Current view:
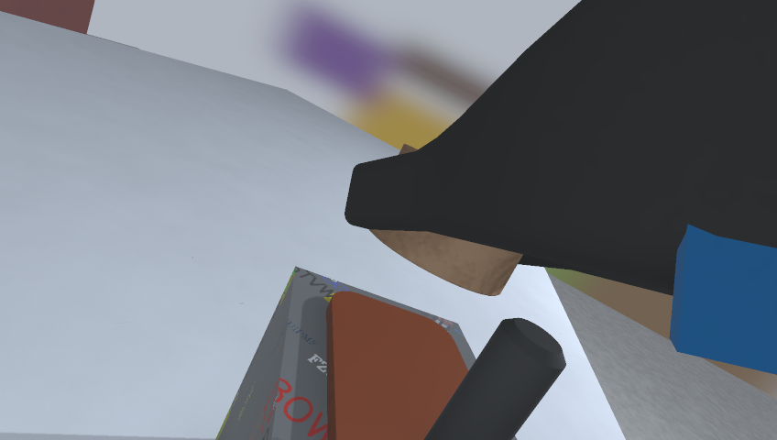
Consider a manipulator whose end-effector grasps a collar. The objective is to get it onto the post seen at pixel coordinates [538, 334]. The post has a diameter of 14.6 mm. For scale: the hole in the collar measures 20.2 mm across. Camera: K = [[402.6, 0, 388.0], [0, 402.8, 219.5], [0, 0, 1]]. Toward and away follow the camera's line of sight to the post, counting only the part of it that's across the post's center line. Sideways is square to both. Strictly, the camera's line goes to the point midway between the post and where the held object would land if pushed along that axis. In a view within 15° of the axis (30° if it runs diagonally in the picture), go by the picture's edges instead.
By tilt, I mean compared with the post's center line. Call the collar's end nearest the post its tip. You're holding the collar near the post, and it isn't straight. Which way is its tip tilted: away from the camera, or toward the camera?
toward
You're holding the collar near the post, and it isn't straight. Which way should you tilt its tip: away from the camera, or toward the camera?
away
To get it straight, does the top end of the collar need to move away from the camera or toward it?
Toward
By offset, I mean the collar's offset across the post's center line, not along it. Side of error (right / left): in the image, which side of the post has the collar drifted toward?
Left
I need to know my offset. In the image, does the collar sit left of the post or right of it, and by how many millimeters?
Left of it, 25.9 mm
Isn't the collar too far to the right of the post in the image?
No
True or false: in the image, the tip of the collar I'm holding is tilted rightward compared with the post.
True
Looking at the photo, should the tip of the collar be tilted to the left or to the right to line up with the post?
To the left.
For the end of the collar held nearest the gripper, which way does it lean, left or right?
left
